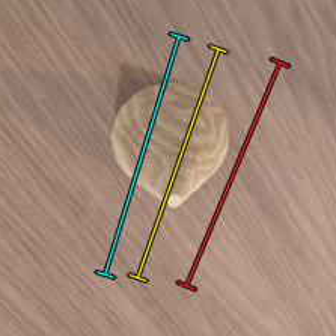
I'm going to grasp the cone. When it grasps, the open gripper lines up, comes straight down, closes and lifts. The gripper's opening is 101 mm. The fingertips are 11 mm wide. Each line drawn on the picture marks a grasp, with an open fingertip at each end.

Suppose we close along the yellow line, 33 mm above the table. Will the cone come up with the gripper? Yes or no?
Yes
